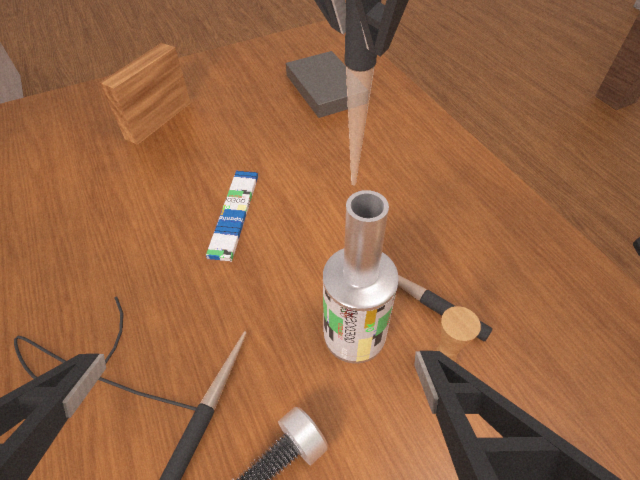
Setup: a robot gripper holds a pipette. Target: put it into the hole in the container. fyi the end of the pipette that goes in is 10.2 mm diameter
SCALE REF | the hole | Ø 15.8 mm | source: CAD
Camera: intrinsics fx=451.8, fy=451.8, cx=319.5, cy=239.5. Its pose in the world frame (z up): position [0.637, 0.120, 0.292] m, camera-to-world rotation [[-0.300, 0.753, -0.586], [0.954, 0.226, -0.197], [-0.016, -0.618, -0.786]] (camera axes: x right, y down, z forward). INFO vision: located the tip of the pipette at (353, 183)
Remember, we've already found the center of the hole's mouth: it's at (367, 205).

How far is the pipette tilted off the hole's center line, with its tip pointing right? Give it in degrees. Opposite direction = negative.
0
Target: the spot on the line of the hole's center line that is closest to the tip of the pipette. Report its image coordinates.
(369, 180)
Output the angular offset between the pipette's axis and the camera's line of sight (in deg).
49
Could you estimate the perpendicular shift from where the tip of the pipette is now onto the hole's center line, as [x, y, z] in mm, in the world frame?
[-4.1, 6.3, 0.0]
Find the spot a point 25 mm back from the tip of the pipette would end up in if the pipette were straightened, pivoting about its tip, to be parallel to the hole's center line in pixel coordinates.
(356, 139)
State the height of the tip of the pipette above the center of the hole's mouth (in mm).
16.4
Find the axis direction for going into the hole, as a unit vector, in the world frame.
[0.00, 0.00, -1.00]
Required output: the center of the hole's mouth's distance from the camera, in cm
21.5 cm
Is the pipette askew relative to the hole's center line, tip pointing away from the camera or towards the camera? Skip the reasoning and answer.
towards
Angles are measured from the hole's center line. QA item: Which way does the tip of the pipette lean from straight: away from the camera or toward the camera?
The tip leans 4° toward the camera.
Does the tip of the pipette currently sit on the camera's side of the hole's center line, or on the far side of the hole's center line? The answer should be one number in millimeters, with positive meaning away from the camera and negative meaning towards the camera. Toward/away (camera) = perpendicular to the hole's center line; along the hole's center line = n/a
-2.8
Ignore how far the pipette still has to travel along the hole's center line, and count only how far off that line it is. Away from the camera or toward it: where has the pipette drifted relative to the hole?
Toward it
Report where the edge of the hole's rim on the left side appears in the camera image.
(350, 204)
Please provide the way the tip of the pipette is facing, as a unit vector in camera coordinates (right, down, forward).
[0.01, 0.67, 0.74]
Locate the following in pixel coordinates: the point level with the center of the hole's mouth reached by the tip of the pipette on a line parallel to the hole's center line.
(352, 208)
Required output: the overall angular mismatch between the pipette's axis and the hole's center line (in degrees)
4
